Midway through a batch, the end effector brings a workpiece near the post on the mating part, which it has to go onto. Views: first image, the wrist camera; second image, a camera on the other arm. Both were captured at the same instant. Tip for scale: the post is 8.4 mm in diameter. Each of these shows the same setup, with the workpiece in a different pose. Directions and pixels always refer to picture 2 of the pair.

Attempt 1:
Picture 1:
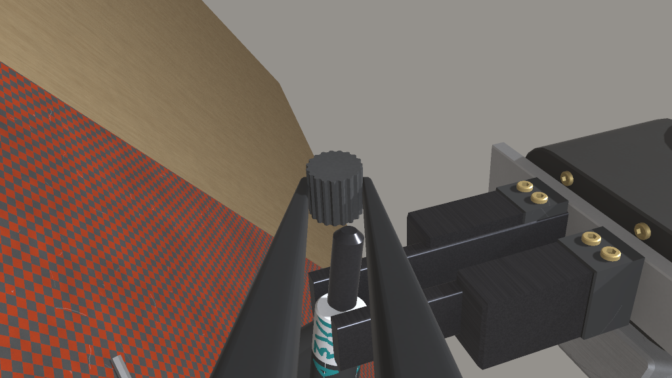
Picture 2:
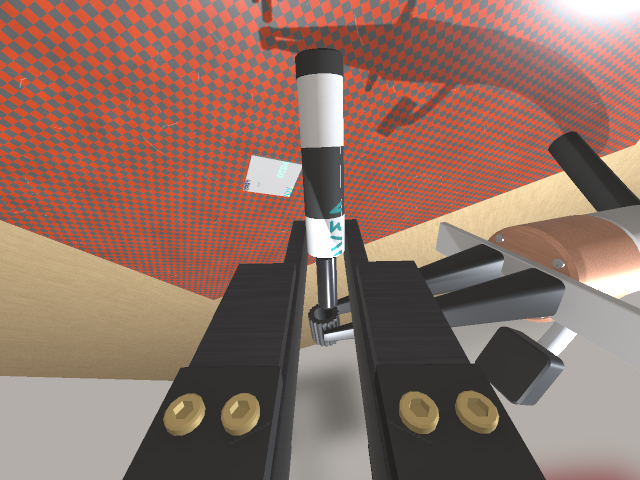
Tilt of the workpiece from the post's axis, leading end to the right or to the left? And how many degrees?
5 degrees left
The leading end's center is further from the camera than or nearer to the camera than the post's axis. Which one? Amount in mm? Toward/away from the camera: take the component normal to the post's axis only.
3.4 mm further
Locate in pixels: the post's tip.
(327, 306)

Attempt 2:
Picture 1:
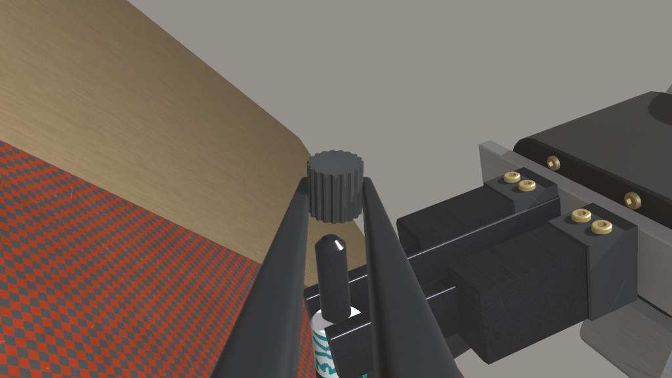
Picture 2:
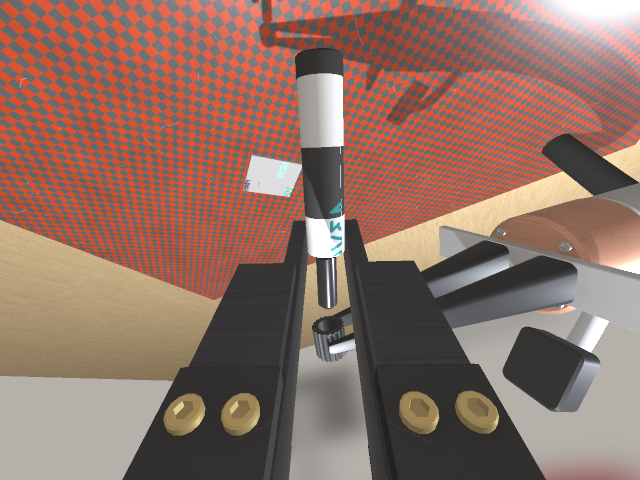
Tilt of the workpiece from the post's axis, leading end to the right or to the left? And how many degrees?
6 degrees left
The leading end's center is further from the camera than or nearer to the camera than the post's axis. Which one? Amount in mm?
2.3 mm nearer
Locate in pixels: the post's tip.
(327, 306)

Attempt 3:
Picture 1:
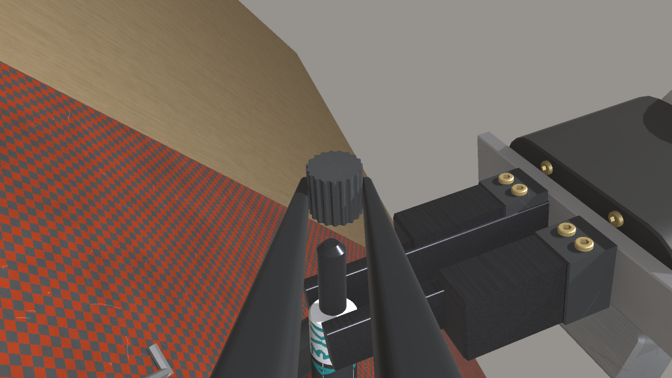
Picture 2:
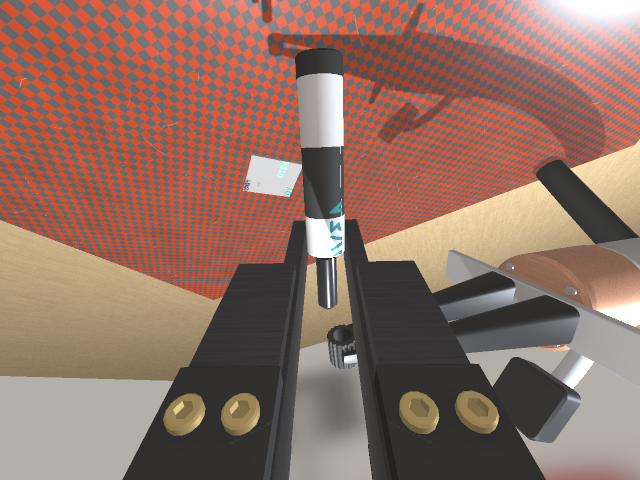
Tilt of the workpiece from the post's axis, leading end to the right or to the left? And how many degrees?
4 degrees left
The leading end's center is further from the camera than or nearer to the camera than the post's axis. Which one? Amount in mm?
0.5 mm further
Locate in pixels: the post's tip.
(327, 306)

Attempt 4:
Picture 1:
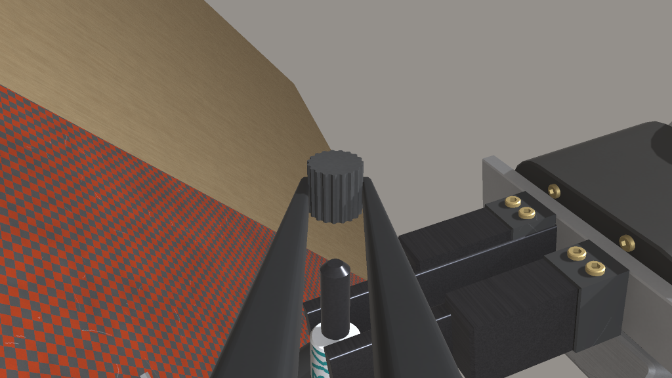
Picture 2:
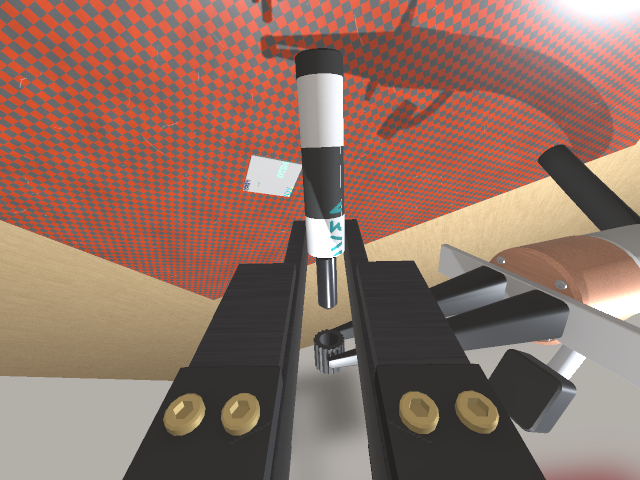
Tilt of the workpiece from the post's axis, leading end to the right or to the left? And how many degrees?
0 degrees
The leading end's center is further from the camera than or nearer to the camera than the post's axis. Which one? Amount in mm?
0.0 mm
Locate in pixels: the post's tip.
(327, 306)

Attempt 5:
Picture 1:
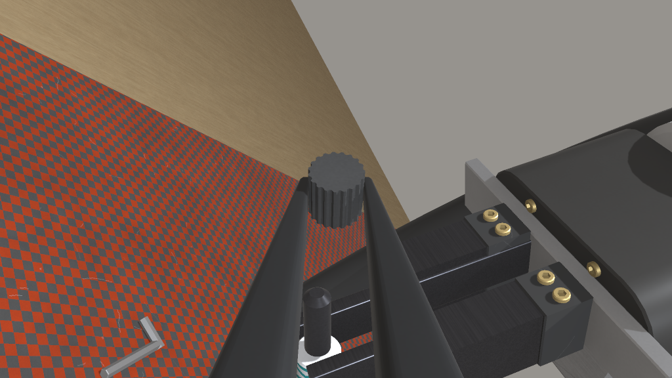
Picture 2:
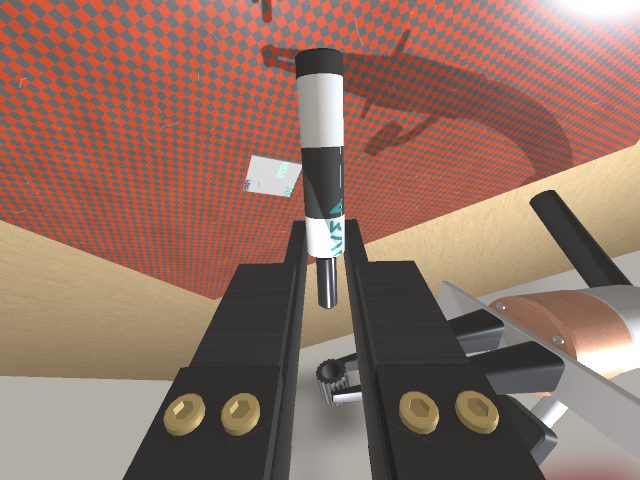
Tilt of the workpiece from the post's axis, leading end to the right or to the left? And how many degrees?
9 degrees left
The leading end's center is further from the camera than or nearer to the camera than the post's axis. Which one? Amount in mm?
5.3 mm nearer
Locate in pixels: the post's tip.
(327, 306)

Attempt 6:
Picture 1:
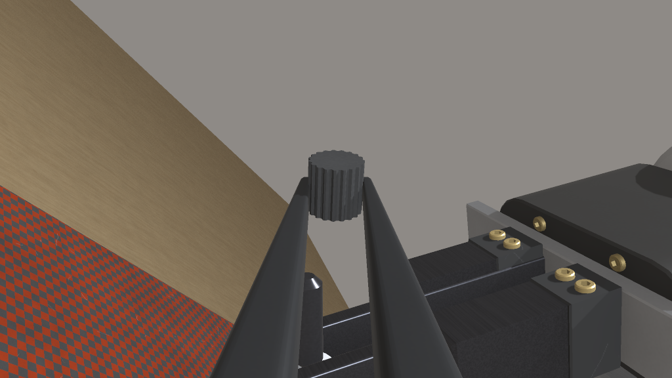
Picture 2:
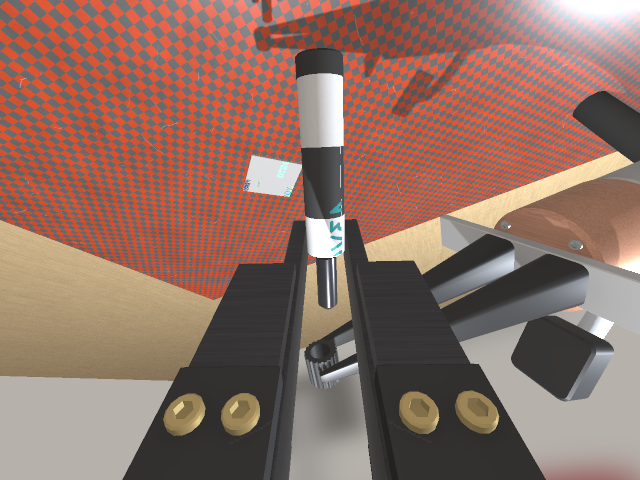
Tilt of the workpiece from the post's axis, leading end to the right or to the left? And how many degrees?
7 degrees left
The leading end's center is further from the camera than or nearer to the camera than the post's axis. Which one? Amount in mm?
8.9 mm nearer
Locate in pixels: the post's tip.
(327, 306)
